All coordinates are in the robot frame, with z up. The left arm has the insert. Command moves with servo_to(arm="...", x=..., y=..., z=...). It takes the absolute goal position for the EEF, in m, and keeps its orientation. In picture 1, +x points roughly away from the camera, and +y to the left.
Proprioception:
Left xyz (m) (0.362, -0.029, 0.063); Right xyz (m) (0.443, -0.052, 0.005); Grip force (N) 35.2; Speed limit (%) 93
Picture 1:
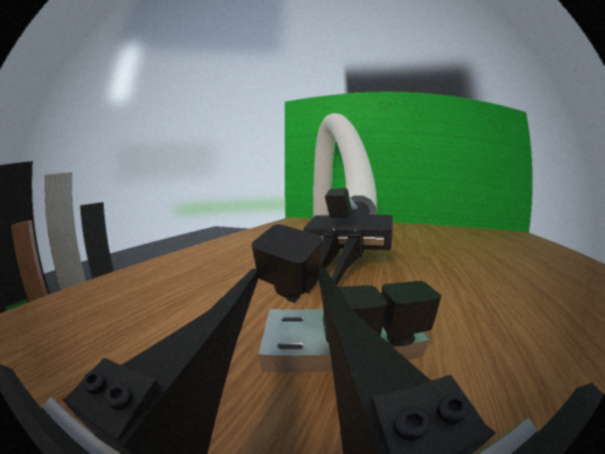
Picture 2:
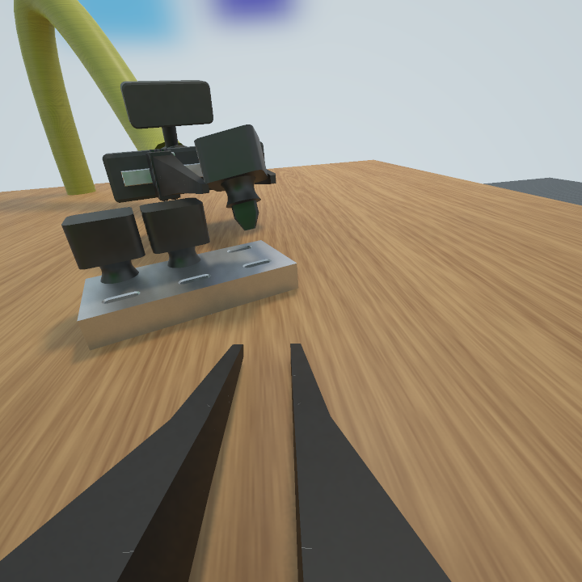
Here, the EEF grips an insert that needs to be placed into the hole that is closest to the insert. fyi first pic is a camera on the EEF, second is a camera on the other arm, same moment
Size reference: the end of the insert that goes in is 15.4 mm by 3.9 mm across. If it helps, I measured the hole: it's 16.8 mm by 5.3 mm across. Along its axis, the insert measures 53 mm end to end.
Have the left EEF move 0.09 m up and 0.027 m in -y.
servo_to(arm="left", x=0.362, y=-0.056, z=0.153)
